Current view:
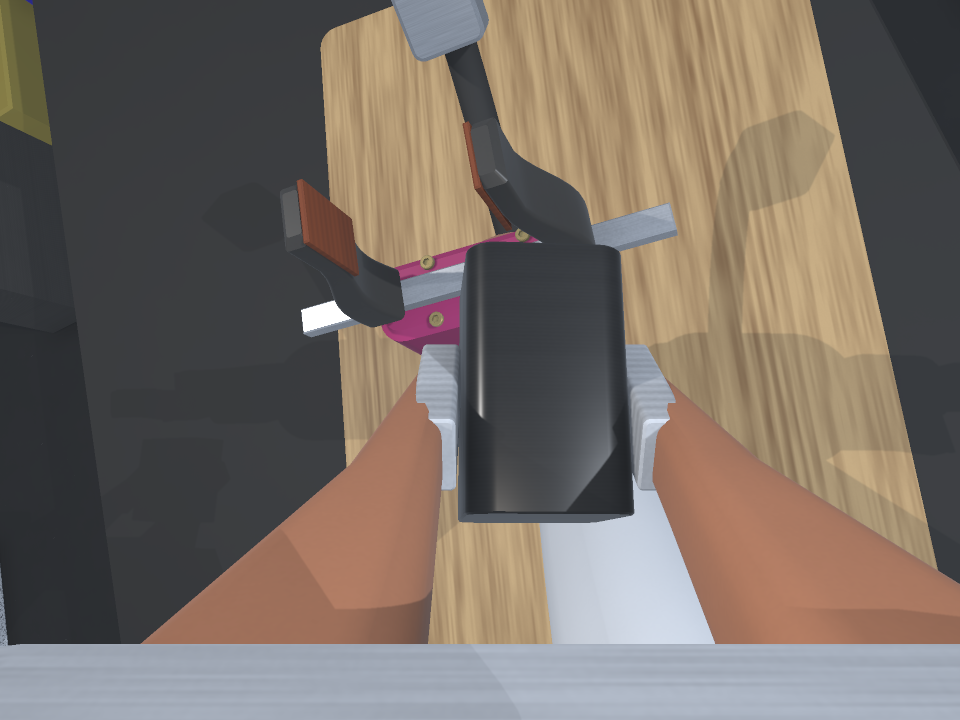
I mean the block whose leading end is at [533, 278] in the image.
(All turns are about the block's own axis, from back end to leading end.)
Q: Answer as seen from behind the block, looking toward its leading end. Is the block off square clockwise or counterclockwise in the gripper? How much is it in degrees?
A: clockwise, 4.2°

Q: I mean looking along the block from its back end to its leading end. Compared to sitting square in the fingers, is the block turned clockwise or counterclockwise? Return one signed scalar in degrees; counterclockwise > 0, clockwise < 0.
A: -4.2

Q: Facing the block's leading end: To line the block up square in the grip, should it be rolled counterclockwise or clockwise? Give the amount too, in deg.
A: clockwise, 4.2°

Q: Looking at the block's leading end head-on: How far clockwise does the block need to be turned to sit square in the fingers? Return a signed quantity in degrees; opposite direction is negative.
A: +4.2
